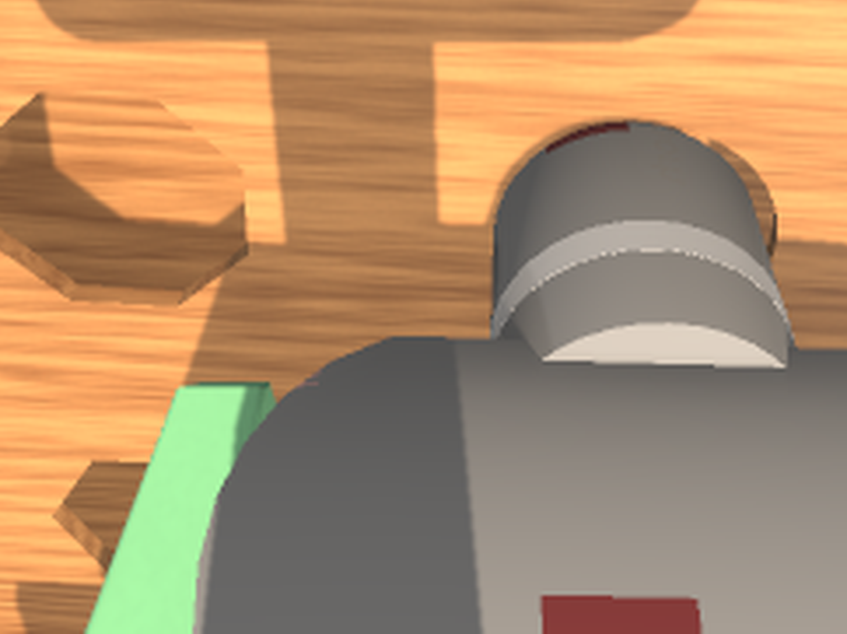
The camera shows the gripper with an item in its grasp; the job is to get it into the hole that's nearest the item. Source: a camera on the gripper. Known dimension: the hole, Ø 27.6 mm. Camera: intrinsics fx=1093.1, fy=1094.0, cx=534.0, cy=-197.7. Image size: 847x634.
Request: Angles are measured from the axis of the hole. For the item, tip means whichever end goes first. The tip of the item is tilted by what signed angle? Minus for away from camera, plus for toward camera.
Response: -4°
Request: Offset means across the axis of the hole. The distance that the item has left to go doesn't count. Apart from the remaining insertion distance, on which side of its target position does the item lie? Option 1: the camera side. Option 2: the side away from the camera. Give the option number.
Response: 1
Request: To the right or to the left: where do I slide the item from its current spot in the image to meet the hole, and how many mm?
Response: To the right, 1.4 mm
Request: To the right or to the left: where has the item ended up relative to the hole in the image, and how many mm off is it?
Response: To the left, 1.4 mm
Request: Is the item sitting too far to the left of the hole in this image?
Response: Yes
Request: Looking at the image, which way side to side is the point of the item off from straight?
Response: Left
